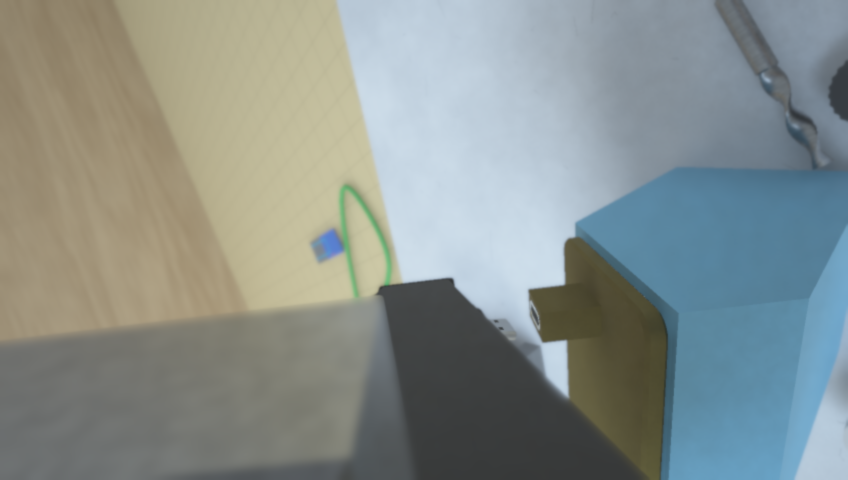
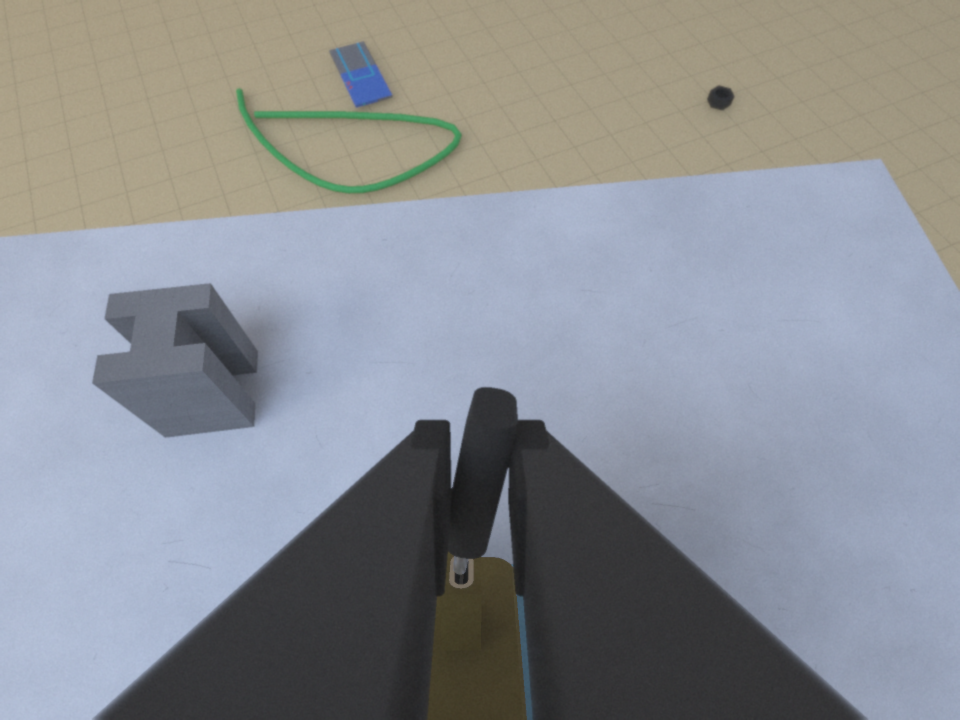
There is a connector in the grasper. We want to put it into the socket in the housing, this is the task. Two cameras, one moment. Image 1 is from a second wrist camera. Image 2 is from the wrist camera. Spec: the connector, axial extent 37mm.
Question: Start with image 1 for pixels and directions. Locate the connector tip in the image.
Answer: (510, 328)
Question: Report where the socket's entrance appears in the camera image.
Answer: (534, 314)
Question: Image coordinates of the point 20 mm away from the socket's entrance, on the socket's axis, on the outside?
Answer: (458, 323)
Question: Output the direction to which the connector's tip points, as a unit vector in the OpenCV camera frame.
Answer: [0.98, -0.01, 0.18]
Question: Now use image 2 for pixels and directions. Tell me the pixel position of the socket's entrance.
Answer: (461, 570)
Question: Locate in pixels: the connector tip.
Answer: (459, 558)
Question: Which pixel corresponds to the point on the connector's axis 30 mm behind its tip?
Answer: (487, 441)
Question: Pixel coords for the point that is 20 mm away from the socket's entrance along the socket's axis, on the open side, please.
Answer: (460, 489)
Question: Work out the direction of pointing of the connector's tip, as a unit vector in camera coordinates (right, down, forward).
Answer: [-0.18, 0.86, 0.48]
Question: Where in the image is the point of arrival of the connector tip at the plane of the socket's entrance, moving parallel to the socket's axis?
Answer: (460, 588)
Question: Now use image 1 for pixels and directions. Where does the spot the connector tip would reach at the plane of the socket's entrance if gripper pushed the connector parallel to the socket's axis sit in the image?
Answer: (540, 325)
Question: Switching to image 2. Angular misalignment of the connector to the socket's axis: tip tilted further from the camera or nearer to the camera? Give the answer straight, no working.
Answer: Further
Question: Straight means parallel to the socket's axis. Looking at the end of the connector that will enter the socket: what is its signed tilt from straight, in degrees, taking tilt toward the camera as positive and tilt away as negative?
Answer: -10°
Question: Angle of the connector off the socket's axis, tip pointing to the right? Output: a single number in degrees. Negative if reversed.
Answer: -10
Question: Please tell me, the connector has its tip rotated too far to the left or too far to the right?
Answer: Too far to the left.
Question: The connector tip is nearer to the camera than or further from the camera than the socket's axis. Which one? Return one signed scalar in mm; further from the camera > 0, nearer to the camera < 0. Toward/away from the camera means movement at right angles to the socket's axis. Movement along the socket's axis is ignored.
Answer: -5.4
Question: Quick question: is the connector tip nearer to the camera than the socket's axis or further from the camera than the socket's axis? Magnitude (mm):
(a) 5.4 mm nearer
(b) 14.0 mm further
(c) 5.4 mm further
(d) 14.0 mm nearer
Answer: a
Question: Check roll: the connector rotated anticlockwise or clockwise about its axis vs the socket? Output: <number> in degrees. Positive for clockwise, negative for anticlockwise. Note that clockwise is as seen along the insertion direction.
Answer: 0
